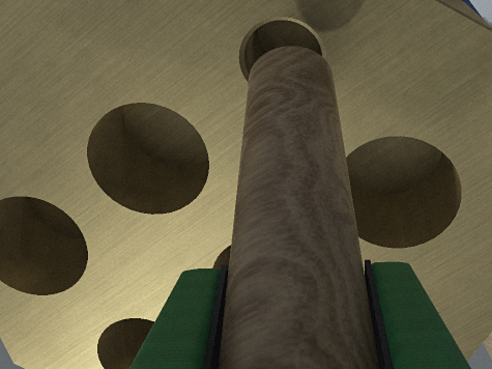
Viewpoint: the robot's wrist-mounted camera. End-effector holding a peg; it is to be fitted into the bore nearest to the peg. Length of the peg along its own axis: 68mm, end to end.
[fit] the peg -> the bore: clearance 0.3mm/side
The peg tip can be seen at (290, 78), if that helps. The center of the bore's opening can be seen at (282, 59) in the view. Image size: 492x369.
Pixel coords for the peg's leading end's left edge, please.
(254, 72)
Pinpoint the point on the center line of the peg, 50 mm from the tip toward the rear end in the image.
(296, 282)
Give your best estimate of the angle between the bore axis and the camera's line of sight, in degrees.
22°
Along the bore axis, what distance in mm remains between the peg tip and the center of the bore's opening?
10 mm
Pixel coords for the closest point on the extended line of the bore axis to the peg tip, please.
(278, 74)
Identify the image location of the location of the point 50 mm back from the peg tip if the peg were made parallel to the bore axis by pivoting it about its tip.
(259, 220)
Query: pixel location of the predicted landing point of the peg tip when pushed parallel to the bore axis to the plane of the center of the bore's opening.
(294, 63)
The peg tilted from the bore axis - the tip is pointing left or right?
left
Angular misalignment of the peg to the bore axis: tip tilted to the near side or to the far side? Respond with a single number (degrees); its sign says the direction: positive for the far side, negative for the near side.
-12
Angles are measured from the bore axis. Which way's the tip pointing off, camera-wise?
Toward the camera.
